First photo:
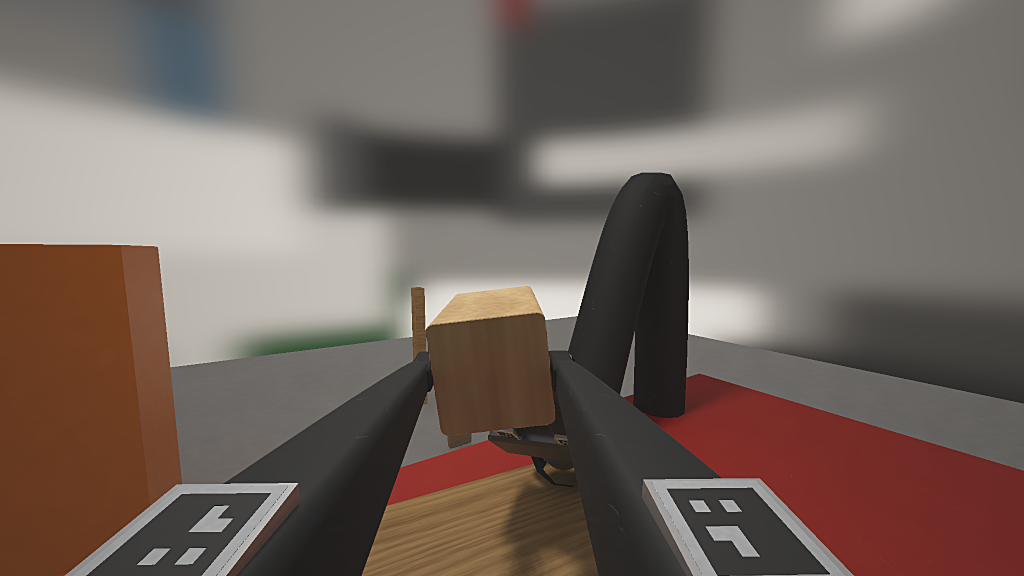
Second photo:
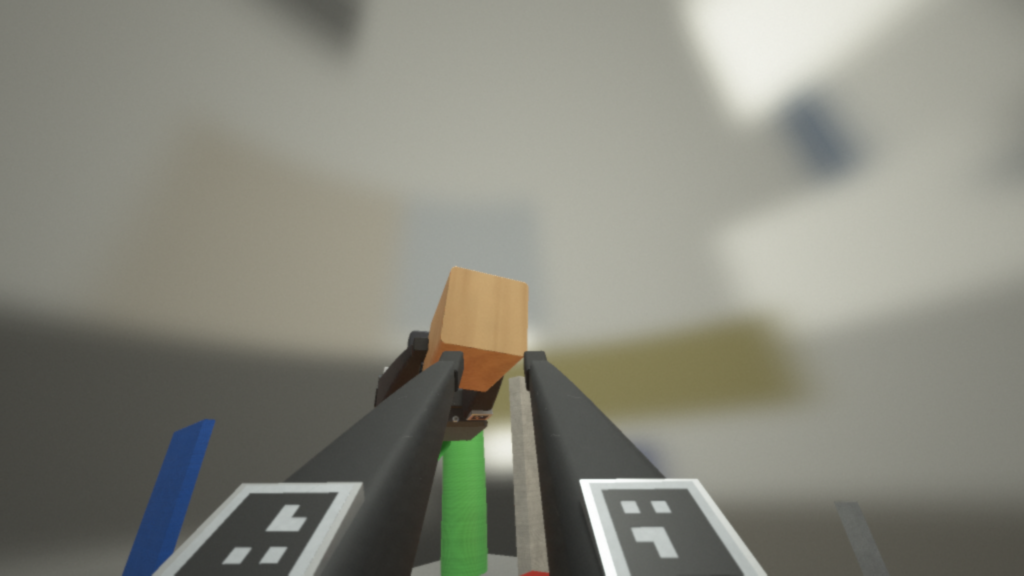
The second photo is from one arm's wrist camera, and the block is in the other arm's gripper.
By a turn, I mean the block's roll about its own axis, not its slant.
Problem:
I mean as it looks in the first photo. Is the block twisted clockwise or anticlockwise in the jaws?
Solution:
Anticlockwise
